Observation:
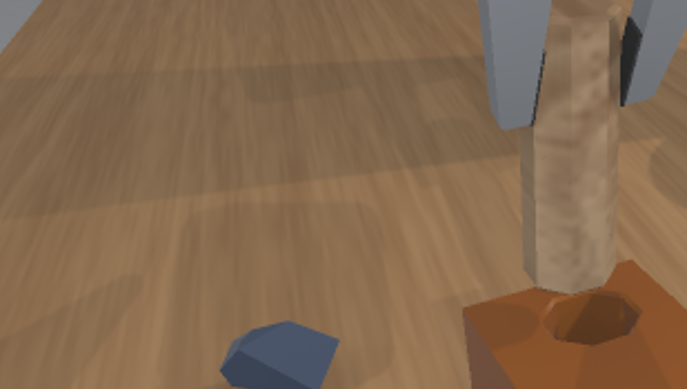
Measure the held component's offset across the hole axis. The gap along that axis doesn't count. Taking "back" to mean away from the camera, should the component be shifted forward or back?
forward
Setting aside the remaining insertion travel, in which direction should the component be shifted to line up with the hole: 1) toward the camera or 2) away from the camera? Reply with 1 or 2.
1
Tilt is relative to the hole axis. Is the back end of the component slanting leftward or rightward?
It slants rightward.
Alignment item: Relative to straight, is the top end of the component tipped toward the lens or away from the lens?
The top end is tipped 4° toward the lens.
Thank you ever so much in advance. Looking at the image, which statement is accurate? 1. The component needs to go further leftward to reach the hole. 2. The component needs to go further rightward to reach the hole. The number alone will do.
2
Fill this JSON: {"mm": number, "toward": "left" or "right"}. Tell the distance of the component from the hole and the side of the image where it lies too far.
{"mm": 3.8, "toward": "left"}
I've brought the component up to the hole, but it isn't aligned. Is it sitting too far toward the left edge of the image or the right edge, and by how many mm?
The left edge, 3.8 mm
